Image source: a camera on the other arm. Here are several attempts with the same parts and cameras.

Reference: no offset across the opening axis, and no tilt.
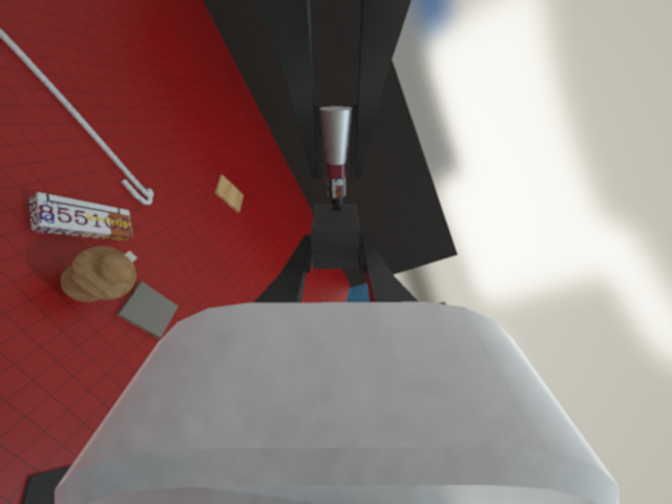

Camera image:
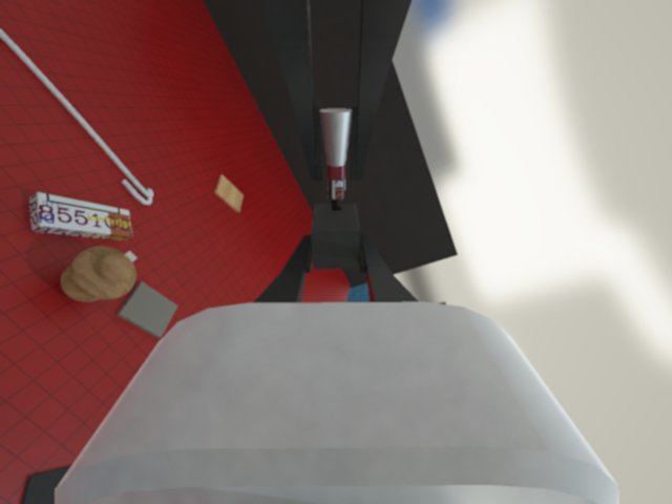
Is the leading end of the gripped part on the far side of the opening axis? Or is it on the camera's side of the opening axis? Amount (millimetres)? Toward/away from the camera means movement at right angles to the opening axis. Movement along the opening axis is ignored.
0 mm
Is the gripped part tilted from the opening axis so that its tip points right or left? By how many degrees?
0 deg
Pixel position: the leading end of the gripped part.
(336, 205)
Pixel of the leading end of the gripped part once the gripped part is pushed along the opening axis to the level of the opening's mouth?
(336, 208)
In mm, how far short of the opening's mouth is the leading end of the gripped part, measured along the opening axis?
2 mm

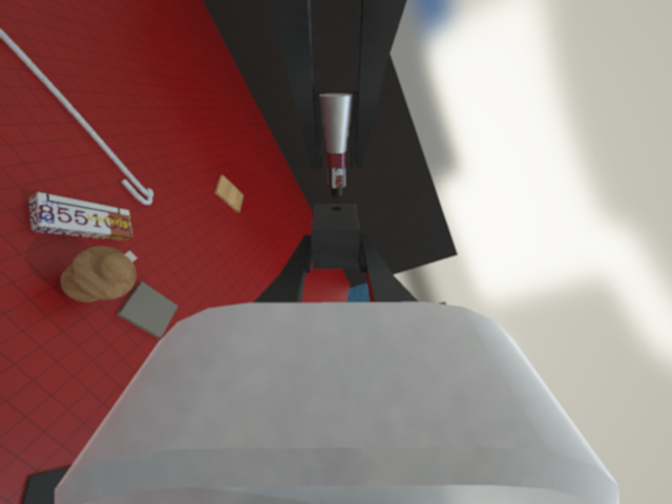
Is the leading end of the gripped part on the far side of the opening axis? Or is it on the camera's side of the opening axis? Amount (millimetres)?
0 mm
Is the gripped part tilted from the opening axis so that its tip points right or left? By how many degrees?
0 deg
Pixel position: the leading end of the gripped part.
(336, 195)
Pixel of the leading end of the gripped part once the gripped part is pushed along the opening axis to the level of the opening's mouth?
(336, 208)
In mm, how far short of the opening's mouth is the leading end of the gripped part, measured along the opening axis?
7 mm
